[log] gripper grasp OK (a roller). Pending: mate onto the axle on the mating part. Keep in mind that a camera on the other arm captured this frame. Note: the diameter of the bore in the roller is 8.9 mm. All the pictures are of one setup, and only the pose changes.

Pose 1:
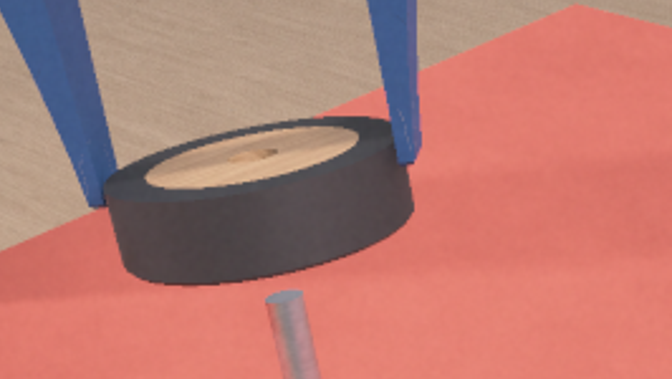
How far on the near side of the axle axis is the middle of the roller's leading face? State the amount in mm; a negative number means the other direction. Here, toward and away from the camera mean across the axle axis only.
0.0
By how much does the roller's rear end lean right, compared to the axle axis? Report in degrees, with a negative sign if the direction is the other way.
0.0
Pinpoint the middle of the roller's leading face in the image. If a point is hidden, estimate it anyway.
(270, 235)

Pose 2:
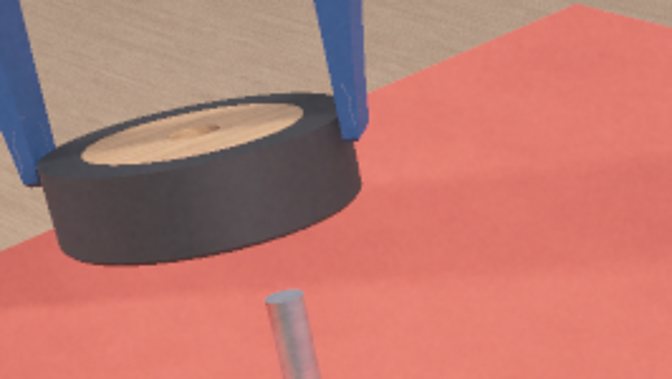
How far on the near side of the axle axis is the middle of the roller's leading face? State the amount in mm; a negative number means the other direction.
5.7
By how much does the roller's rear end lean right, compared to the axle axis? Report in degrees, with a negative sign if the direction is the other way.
0.0
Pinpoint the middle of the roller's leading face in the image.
(213, 215)

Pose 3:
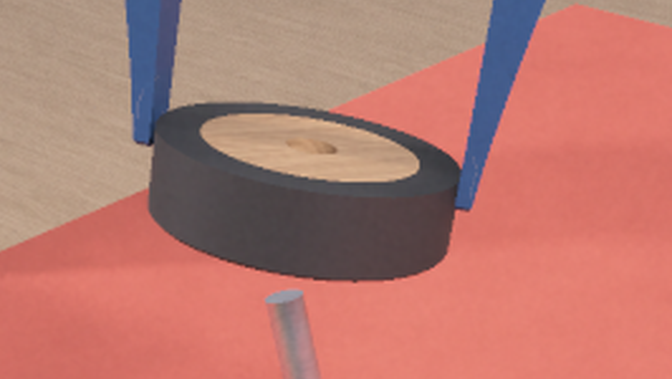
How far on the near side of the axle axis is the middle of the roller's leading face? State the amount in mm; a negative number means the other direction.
5.3
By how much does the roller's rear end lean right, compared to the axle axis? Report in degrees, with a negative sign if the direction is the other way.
19.2
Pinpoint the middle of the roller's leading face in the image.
(299, 227)

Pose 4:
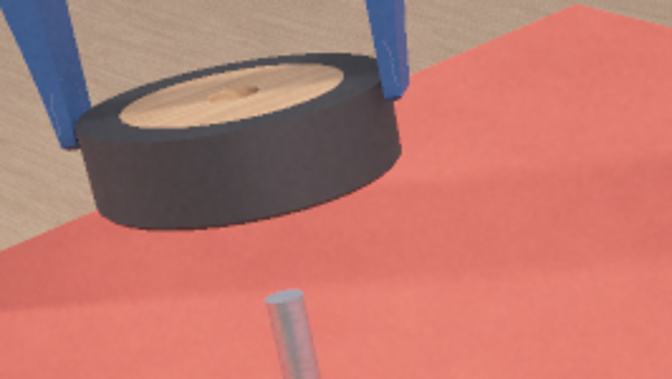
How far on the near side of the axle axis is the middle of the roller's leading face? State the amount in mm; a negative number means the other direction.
6.7
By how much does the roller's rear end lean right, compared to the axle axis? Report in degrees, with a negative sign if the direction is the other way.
0.3
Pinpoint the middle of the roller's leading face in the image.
(251, 178)

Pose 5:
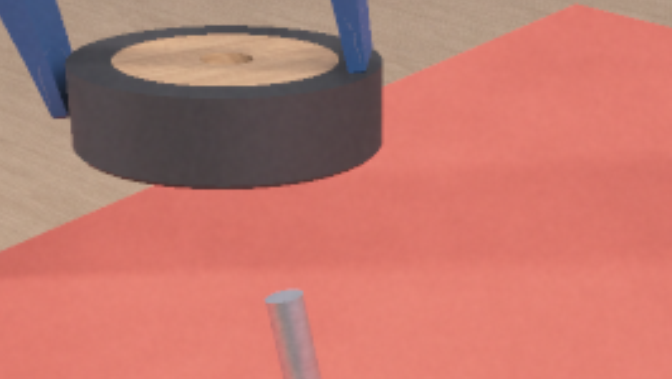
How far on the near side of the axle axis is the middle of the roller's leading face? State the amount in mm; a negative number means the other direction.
2.0
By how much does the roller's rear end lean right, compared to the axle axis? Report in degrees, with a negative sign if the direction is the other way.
10.0
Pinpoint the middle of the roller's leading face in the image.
(230, 143)

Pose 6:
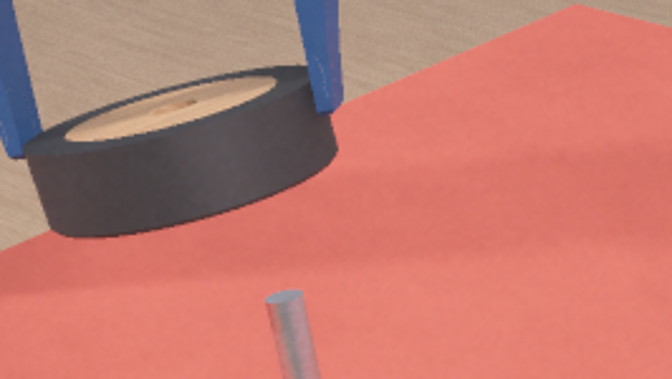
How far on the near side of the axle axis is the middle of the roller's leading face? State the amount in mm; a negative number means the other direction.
-4.3
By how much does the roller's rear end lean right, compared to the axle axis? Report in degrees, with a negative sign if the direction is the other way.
-3.4
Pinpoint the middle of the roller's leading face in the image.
(196, 188)

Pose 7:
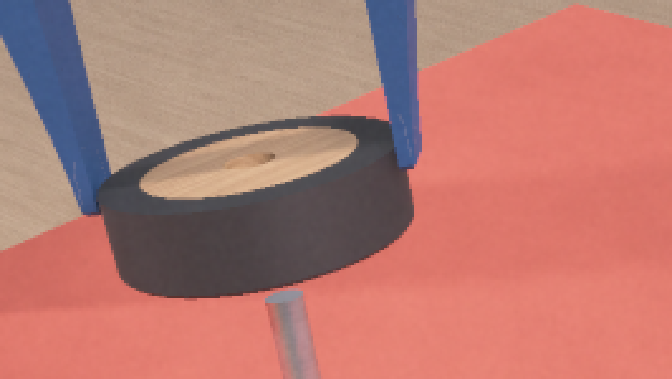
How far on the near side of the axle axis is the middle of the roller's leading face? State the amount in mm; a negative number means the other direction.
5.3
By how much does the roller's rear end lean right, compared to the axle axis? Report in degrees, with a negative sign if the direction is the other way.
-0.6
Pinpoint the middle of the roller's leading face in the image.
(268, 241)

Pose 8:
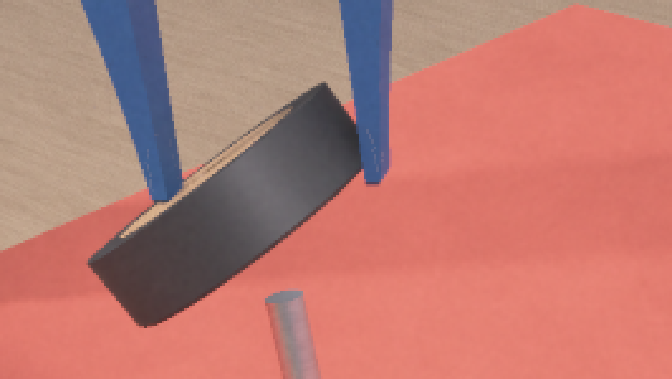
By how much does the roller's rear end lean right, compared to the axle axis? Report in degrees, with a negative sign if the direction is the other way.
-25.1
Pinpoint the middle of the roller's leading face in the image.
(257, 238)
